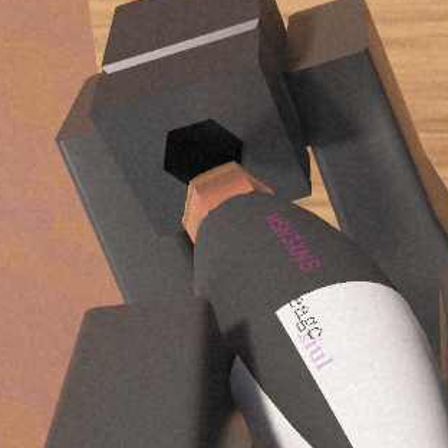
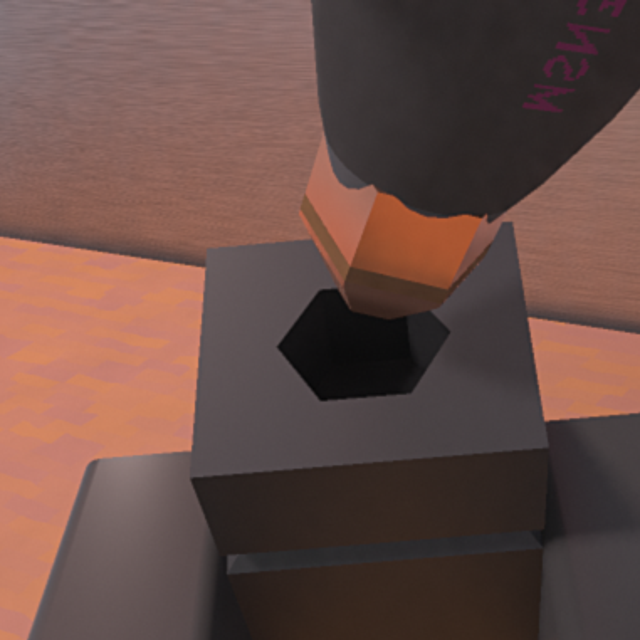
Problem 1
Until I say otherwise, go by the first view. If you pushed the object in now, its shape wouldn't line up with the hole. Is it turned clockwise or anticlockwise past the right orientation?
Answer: It's turned clockwise past it.

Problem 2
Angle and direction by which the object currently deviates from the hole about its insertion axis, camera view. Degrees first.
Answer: 3.6° clockwise

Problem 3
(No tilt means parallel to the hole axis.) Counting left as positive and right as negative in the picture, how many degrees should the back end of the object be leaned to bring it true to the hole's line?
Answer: 20.0°

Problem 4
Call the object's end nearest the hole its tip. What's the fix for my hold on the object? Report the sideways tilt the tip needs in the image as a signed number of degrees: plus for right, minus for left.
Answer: 20.0°

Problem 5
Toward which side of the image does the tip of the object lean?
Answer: Left

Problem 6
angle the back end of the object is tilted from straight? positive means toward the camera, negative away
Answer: +7.9°

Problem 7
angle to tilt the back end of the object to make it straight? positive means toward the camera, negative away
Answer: -7.9°

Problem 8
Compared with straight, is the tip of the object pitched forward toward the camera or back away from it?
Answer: The tip is pitched back away from the camera.

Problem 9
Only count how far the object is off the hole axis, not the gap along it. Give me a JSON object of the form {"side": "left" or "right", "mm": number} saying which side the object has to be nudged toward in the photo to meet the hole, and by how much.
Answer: {"side": "left", "mm": 1}
